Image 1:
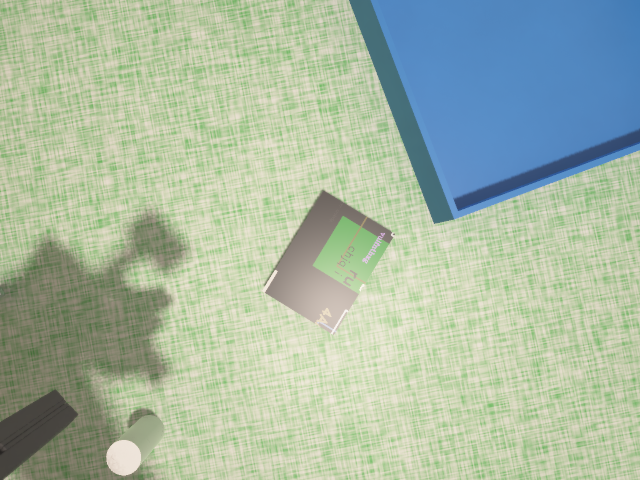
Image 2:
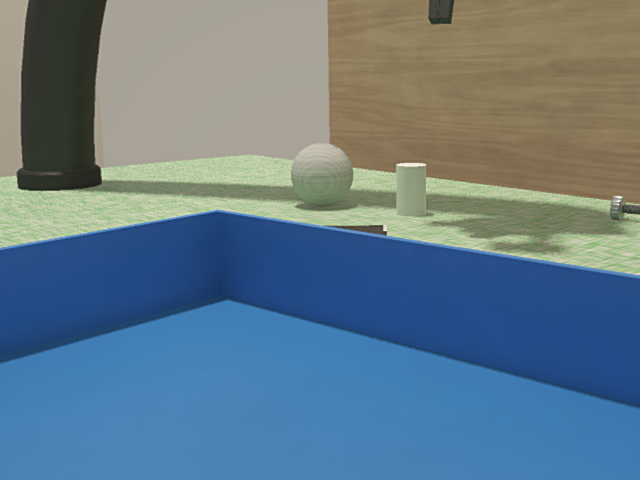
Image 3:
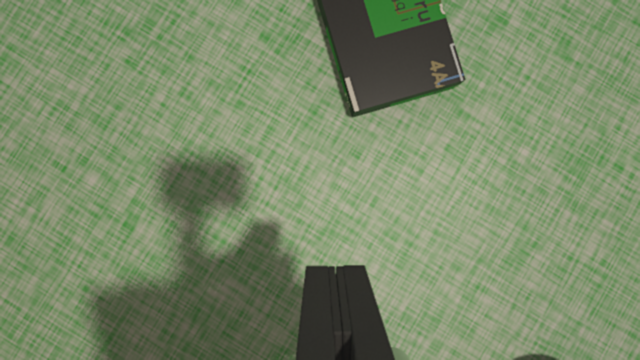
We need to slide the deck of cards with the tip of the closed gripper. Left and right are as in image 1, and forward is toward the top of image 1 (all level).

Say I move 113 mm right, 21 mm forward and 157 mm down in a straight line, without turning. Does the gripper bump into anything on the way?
Yes.
